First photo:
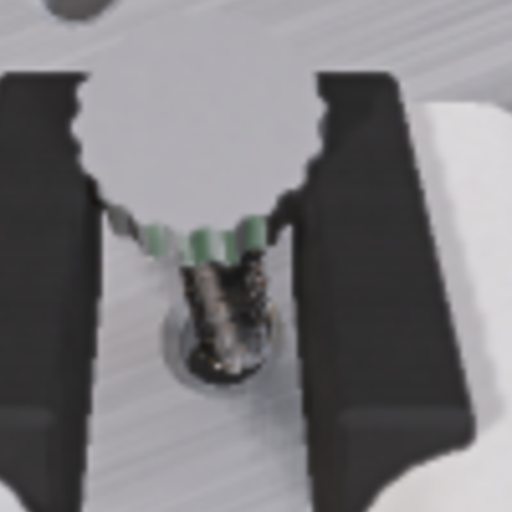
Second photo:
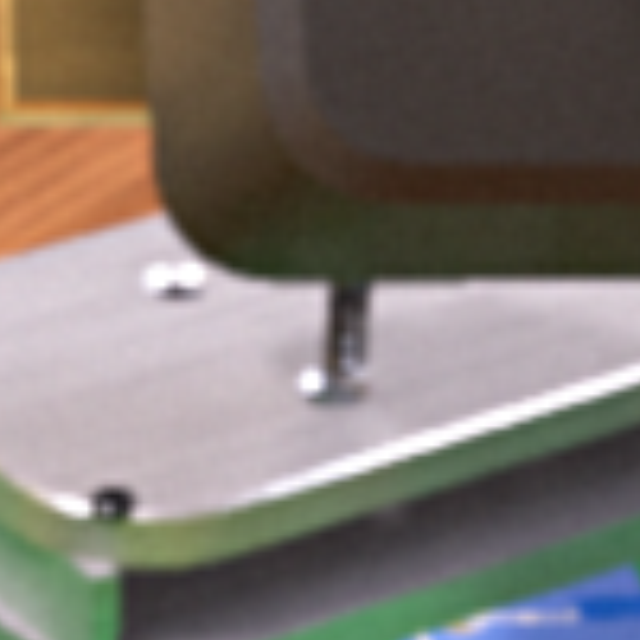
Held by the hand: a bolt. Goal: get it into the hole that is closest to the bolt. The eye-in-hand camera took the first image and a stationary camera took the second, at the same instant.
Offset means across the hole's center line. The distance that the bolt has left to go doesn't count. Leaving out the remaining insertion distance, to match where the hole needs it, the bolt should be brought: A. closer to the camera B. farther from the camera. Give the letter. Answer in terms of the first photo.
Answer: B
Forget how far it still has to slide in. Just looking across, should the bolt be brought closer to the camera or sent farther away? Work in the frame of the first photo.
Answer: farther away
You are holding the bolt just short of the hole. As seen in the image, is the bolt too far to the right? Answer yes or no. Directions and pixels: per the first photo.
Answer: Yes
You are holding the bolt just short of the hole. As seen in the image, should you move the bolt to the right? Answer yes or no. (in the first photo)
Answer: No
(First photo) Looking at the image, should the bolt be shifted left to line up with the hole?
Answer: Yes
